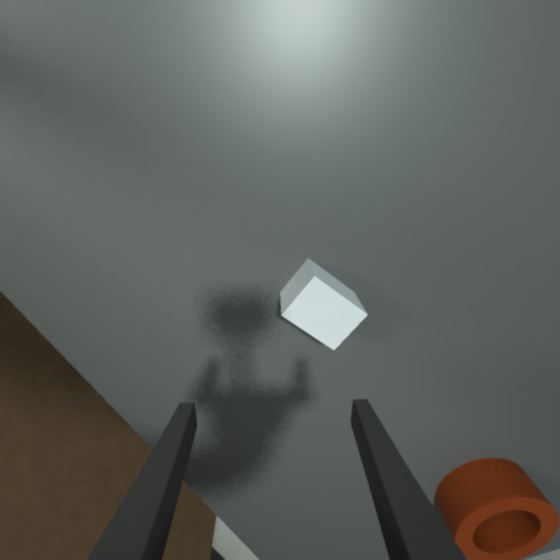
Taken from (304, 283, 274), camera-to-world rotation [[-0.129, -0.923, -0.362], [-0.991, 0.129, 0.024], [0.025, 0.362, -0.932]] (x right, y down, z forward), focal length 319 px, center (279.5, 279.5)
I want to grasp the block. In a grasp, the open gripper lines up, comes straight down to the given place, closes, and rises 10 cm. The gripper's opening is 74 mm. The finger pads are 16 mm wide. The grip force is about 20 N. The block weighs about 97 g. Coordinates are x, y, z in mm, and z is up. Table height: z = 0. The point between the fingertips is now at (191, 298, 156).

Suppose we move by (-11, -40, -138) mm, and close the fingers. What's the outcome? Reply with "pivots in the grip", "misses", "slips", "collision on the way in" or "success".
success
